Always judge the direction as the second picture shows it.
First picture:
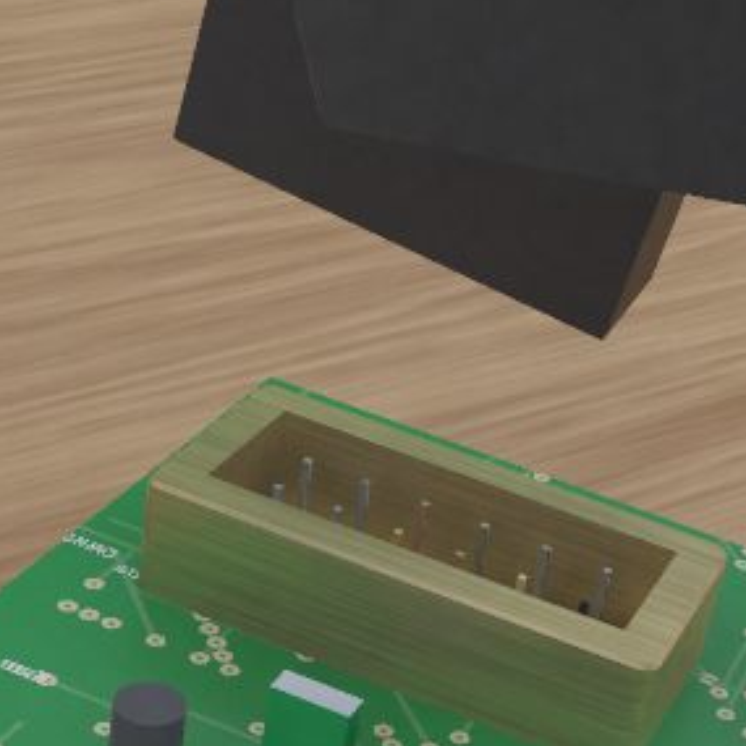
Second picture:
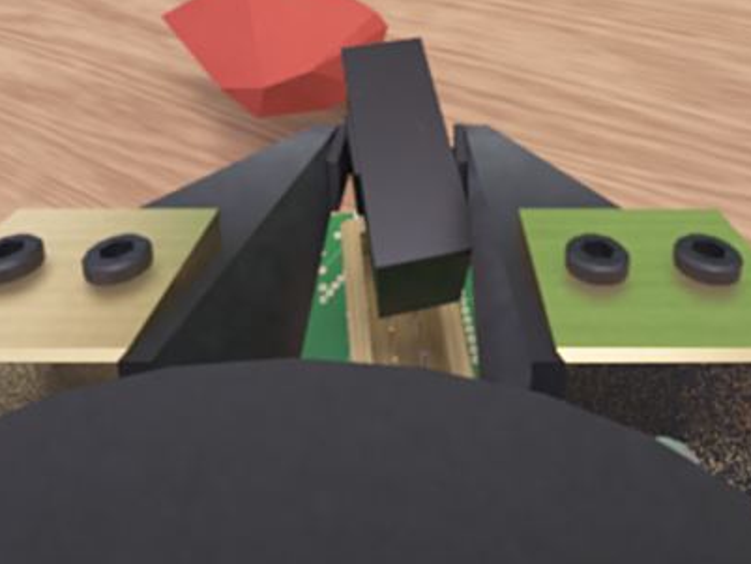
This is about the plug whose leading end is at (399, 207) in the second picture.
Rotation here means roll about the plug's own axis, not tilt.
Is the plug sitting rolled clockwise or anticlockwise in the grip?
Anticlockwise

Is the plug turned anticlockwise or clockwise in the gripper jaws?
Anticlockwise
